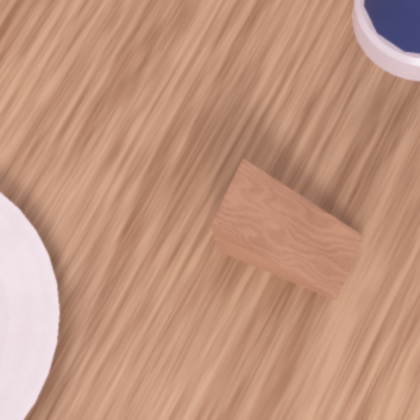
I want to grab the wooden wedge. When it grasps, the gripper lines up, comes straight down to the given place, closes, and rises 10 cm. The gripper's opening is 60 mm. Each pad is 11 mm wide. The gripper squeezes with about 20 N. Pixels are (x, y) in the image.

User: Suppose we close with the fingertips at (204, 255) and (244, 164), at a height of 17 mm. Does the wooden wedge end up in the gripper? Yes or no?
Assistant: Yes
